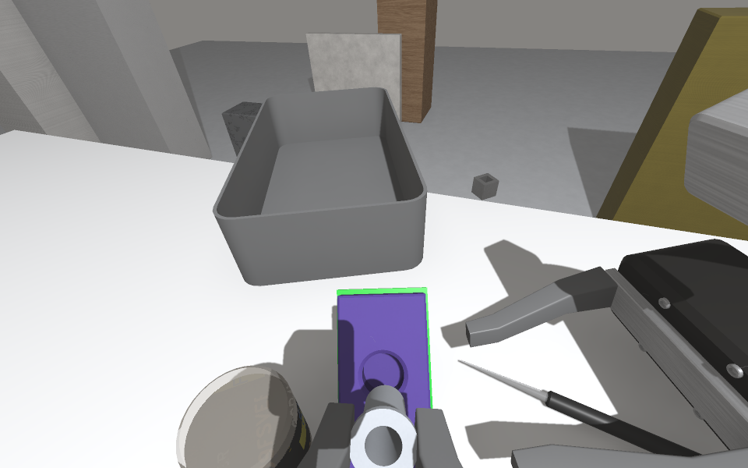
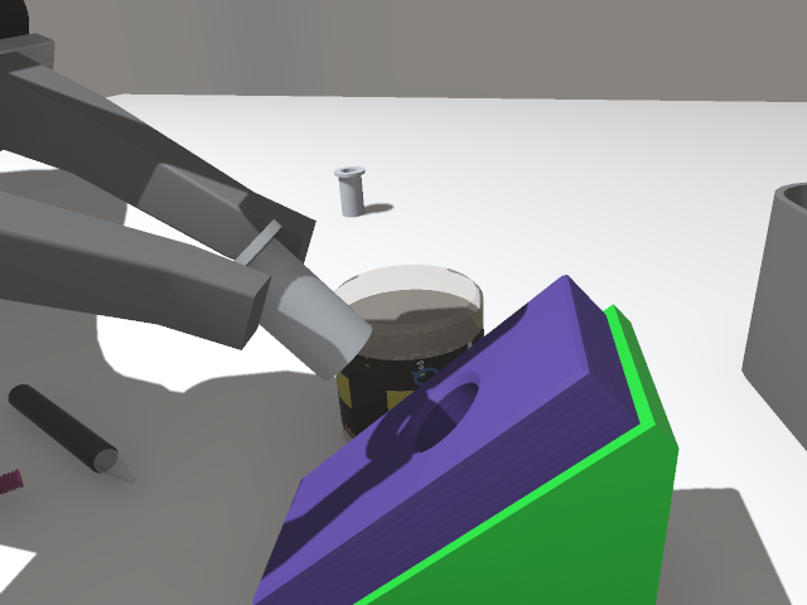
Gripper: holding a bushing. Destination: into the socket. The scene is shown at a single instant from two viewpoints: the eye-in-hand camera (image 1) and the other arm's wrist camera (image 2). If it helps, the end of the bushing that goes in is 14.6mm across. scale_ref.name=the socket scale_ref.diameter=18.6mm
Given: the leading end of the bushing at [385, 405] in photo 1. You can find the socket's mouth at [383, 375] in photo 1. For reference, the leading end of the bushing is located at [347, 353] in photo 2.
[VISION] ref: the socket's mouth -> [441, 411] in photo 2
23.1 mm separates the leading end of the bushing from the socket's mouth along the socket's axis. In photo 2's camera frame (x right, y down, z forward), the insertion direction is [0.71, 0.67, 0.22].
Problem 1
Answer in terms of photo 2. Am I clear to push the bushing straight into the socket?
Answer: No. Shift the bushing 4 mm toward the top of the picture. Then guide it straight in.
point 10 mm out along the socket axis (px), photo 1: [382, 383]
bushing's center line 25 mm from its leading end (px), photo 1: [383, 439]
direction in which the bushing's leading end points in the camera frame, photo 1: [0.04, 0.12, 0.99]
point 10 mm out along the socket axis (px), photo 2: [407, 381]
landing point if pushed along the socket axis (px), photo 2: [427, 424]
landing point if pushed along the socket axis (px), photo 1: [385, 385]
